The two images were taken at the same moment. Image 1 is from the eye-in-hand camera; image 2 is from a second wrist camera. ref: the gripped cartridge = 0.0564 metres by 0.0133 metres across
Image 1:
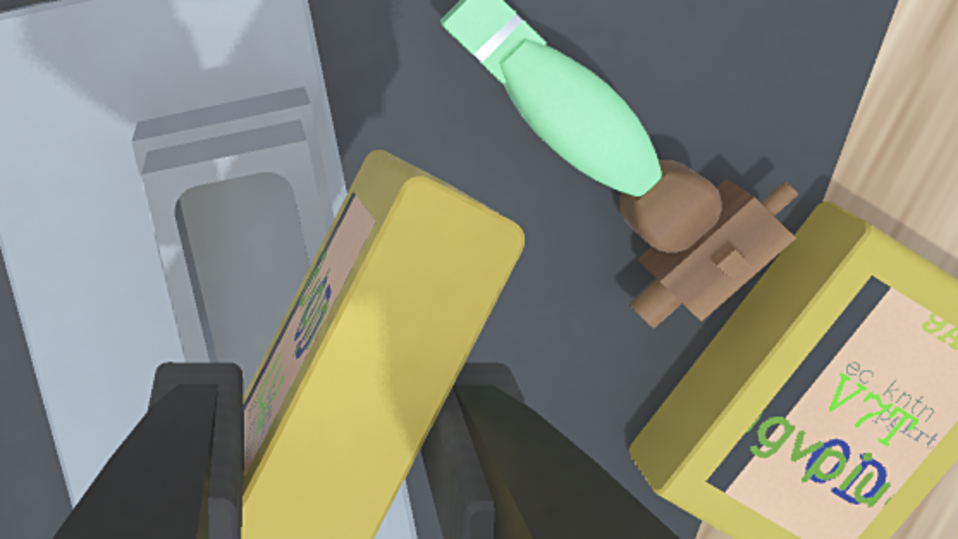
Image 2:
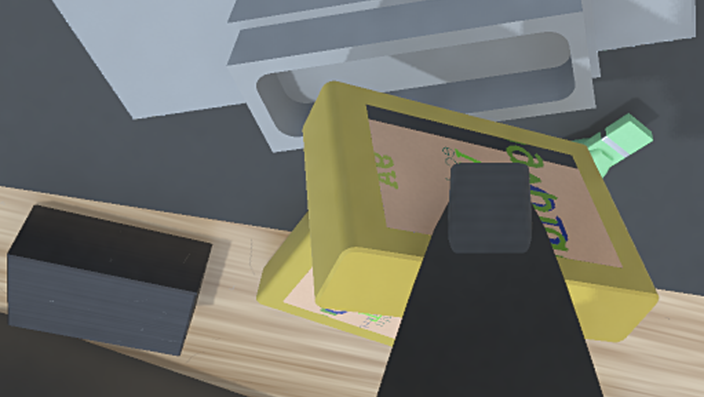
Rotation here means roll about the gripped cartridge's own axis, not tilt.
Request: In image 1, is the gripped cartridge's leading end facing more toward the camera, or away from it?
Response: away

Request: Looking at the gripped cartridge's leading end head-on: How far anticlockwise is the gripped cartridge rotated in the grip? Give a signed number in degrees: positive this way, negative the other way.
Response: 28

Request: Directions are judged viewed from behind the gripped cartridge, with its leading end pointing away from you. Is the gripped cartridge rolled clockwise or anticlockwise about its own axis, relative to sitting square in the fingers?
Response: clockwise
